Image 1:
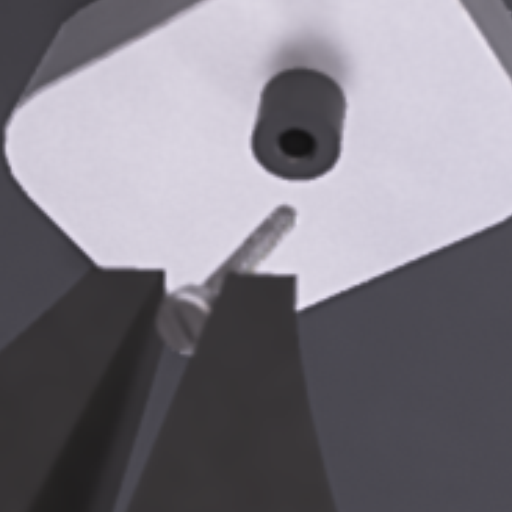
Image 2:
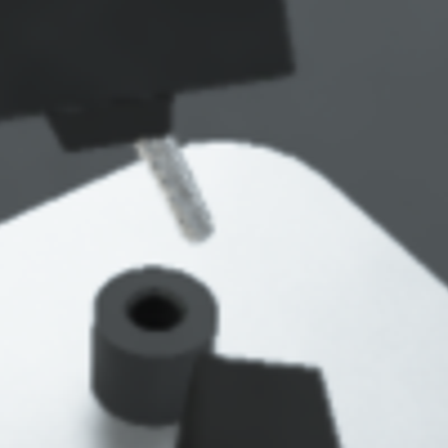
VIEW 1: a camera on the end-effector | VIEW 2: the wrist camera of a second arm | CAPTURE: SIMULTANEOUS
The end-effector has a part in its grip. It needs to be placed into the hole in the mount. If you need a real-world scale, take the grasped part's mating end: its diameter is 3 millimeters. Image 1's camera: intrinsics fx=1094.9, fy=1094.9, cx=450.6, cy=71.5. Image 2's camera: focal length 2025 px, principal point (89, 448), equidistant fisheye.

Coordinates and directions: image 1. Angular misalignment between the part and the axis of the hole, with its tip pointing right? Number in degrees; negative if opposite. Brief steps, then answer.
Tip at (286, 215)
20 mm back along its center line: (215, 291)
If it were straight, that would be at (262, 352)
The difference has a component of 56.5 px left
At about 10.78 px/mm, that's 56.5 / 10.78 = 5.2 mm
Its tail end leans asin(5.2 / 20) = 15° that way, so its tip points right
Final answer: +15

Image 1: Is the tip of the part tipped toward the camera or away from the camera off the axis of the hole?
Away

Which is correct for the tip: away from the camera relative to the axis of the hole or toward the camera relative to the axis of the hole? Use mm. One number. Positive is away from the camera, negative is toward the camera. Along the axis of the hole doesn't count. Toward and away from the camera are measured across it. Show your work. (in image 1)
Image 1: tip at (286, 215), hole at (295, 145)
Image 2: tip at (197, 229), hole at (155, 309)
Let g be the gap along the axis, d the offset away from image 1's camera, and s the offset to the right in image 1
s ≈ 0.4 mm
In image 1 it looks 7.7 mm out along the axis: 0.6 g + 0.8 d = 7.7
In image 2 it looks 3.0 mm across the axis (right is positive): 1.0 d + 0.06 s = 3.0
Solving: g = 8.9 mm, d = 3.0 mm
Final answer: +3.0
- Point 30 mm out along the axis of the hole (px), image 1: (261, 338)
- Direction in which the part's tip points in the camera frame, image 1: [0.19, -0.23, 0.96]
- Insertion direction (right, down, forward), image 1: [-0.01, -0.54, 0.84]
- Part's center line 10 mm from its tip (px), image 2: (164, 159)
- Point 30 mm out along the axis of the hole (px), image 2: (171, 14)
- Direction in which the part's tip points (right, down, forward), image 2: [0.29, 0.44, 0.85]
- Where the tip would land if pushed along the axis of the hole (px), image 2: (192, 310)
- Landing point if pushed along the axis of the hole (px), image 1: (295, 166)

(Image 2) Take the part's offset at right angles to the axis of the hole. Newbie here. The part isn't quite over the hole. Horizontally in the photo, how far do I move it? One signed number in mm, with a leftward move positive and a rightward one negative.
+3.0 mm

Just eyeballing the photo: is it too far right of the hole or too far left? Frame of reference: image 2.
It's too far right.
